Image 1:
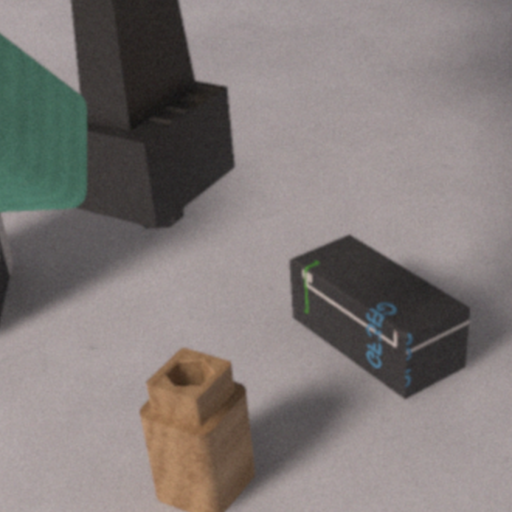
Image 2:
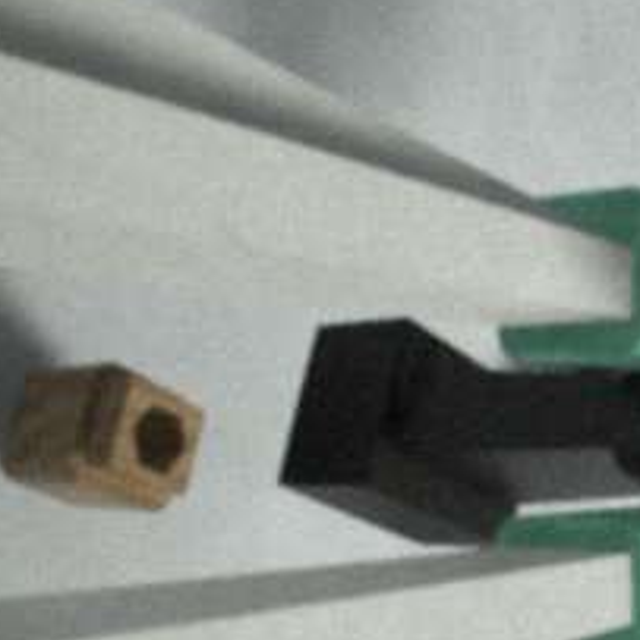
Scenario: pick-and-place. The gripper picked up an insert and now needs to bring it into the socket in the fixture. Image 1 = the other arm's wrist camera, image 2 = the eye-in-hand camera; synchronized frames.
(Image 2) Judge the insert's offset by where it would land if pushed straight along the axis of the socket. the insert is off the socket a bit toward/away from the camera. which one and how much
away, 2 mm

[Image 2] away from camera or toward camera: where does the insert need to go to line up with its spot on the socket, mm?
toward camera, 2 mm
